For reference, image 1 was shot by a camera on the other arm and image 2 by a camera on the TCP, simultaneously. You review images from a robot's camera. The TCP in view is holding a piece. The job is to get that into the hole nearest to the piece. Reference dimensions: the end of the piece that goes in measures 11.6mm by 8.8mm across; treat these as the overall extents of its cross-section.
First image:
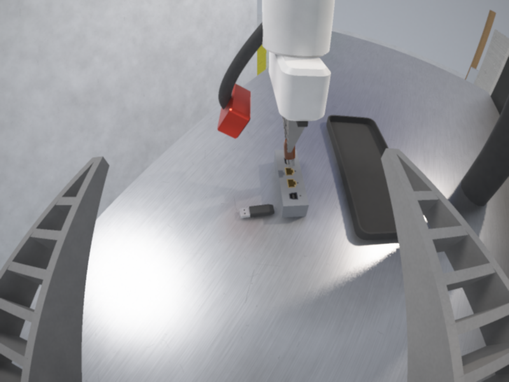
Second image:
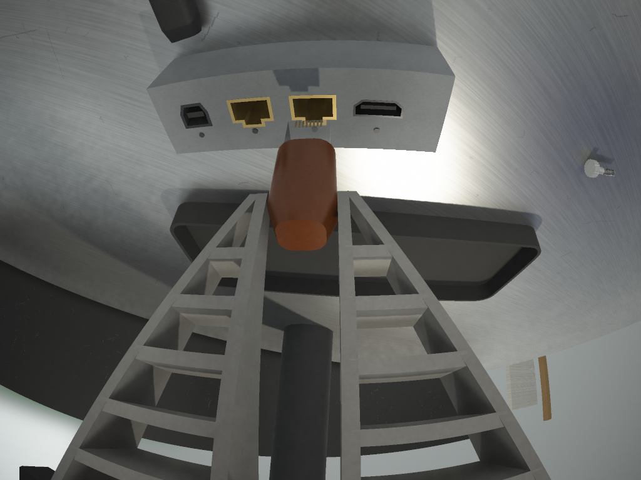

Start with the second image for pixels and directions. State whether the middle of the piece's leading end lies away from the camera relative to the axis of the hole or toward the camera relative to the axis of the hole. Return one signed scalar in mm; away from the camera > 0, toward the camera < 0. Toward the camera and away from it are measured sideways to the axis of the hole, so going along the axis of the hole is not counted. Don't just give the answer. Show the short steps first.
The second image: tip at (309, 129), hole at (313, 107)
The first image: tip at (289, 165), hole at (288, 171)
Let g be the gap along the axis, d the offset away from the second image's camera, and s the offset to the right in the second image
s ≈ 0.1 mm
In the second image it looks 6.5 mm out along the axis: 0.55 g + 0.84 d = 6.5
In the first image it looks 8.0 mm out along the axis: 0.69 g + 0.03 d + 0.72 s = 8.0
Solving: g = 11.5 mm, d = 0.2 mm
Answer: 0.2
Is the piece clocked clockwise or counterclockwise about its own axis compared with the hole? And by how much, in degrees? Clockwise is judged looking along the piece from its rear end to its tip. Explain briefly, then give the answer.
Across its tip, its midline runs from (289, 130) to (330, 129)
Matched to the hole, that would run from (289, 130) to (330, 129)
So it's rolled about 0°
Answer: 0°
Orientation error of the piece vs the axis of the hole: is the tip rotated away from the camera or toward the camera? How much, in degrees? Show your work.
If it were straight, the piece would be seen about 37° from end-on
It's seen about 31° from end-on
Its rear end leans 37 - 31 = 6° toward the camera, so its tip points away from the camera
Answer: away, 6°
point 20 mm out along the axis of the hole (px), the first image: (290, 160)
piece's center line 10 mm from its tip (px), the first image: (289, 159)
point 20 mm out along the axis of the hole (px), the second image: (306, 147)
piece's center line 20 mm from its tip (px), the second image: (306, 172)
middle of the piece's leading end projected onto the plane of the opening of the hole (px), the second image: (313, 108)
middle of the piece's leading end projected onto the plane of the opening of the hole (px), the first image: (289, 171)
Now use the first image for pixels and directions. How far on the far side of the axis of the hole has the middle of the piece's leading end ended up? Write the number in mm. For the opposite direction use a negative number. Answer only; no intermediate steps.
0.1
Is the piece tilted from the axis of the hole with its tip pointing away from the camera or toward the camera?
toward
